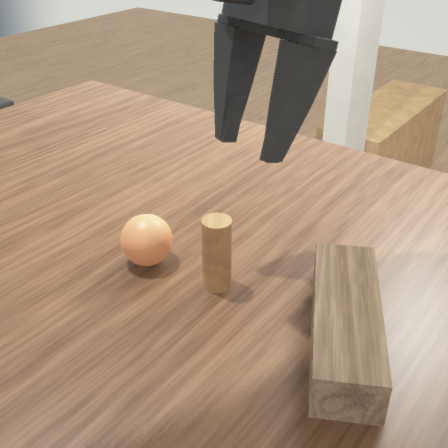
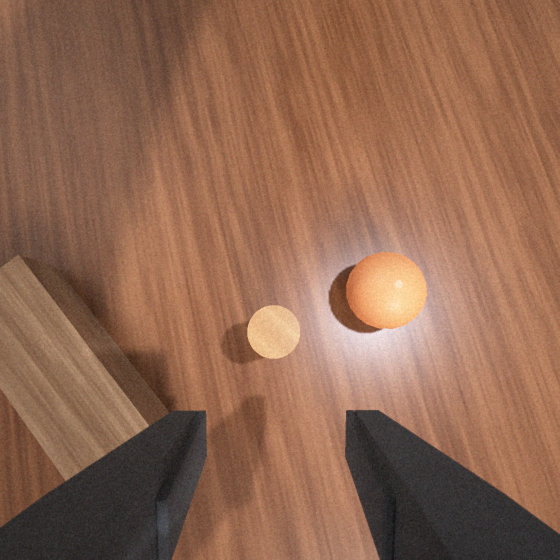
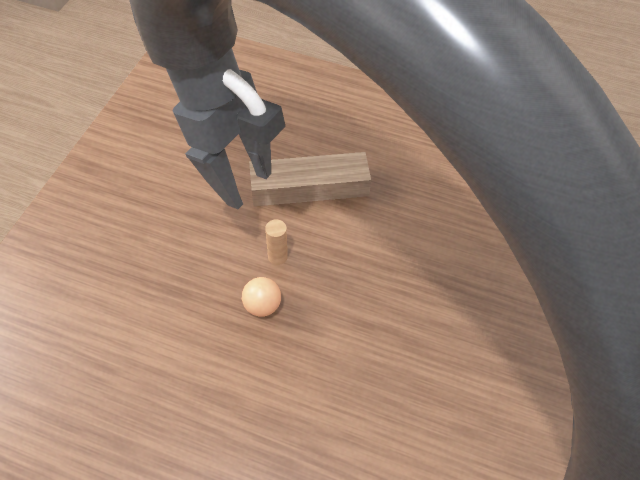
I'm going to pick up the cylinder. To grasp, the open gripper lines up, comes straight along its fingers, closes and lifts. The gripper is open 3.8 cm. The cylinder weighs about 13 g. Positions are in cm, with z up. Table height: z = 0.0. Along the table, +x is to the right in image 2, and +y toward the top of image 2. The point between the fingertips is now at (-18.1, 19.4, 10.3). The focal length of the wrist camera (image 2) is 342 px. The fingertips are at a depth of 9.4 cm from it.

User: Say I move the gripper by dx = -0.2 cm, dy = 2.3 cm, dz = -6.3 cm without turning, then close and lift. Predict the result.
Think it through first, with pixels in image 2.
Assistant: Open fingertips: (231, 346) and (313, 346)
Their height above the table: 4.0 cm
Way in: clear.
The fingers overlap it by 1.8 cm from their tips.
Width at the pads: 2.1 cm
Once gripped, the pads press on it about 5° from head-on.
Weight: about 13 g
Center of mass: (274, 333)
The pads can hold that.
Answer: It's held firmly, and lifts cleanly.

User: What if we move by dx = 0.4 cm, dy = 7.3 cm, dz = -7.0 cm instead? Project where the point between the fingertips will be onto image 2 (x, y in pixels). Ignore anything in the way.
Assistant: (283, 246)

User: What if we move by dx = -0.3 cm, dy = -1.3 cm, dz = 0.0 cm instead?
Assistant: (264, 485)

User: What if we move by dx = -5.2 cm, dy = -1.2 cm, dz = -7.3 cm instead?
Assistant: (167, 419)

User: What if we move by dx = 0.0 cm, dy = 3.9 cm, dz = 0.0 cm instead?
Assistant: (276, 292)

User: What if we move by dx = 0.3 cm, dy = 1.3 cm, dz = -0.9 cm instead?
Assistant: (284, 379)

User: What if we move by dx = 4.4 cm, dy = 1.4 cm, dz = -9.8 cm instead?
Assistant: (353, 361)

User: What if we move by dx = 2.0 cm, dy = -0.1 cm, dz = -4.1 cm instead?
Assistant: (326, 407)

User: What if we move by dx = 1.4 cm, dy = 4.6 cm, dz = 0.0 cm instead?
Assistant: (324, 270)
